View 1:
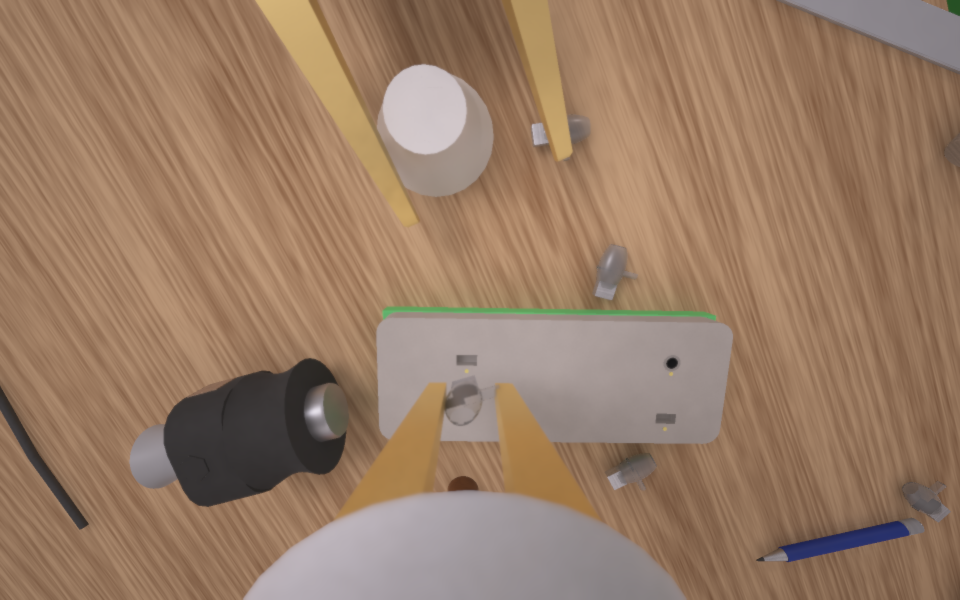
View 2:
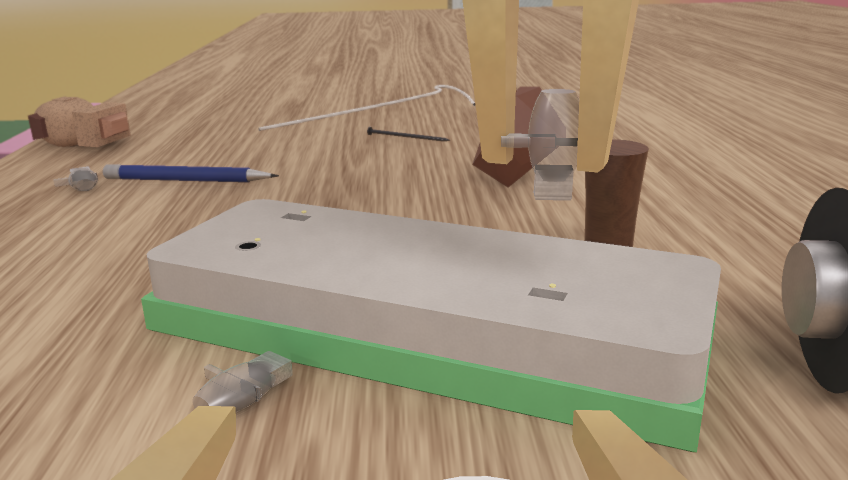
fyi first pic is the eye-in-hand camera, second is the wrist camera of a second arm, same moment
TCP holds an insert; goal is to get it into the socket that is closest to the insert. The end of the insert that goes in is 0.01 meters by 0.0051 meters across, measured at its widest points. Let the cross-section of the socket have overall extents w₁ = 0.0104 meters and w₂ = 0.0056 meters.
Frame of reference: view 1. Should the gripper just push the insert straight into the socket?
No. Twist the insert 18° clockwise, as seen from its rear end. Then push it straight in.

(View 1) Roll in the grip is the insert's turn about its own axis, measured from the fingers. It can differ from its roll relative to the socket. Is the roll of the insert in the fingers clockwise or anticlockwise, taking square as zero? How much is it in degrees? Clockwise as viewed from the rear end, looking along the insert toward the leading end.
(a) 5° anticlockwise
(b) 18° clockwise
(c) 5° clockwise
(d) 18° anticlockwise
d
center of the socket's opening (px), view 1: [466, 360]
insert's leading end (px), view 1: [465, 383]
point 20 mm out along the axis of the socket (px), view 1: [465, 375]
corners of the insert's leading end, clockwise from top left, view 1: [452, 381], [474, 375], [477, 385], [456, 391]
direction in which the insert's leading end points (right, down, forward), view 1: [0.00, -0.17, 0.98]
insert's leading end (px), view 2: [552, 197]
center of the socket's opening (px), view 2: [547, 294]
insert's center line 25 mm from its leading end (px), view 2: [557, 106]
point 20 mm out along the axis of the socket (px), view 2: [550, 229]
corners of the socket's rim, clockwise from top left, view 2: [532, 287], [567, 293], [563, 301], [527, 295]
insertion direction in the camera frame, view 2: [0.02, 0.93, 0.37]
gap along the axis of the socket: 29.5 mm
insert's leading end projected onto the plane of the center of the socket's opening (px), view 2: [547, 294]
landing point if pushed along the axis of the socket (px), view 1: [466, 360]
